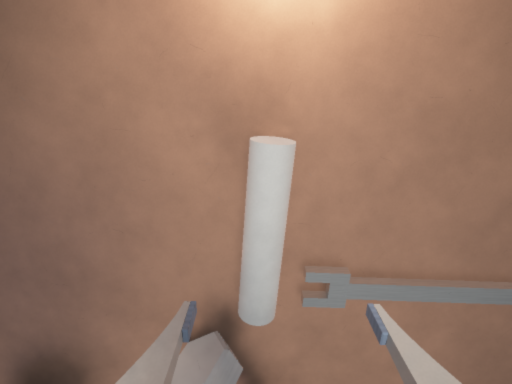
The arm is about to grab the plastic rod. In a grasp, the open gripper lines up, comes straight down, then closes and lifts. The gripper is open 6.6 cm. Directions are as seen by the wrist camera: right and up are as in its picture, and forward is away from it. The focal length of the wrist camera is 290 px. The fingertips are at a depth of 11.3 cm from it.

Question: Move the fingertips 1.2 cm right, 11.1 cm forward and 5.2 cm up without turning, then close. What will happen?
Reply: It's held firmly, and lifts cleanly.

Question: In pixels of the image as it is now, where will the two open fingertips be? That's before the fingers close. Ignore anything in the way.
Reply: (241, 181) and (326, 182)

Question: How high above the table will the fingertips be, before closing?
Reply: 0.8 cm

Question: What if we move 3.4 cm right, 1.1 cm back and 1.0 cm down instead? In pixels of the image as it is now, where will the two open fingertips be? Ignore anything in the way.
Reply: (285, 347) and (473, 350)

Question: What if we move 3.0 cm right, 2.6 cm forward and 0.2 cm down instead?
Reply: (271, 288) and (408, 290)

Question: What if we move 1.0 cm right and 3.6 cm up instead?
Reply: (221, 215) and (390, 217)

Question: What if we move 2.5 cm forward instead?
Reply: (207, 285) and (346, 287)

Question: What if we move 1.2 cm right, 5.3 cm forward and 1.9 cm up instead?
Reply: (237, 237) and (352, 238)

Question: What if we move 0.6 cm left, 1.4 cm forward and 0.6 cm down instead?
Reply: (190, 307) and (340, 310)
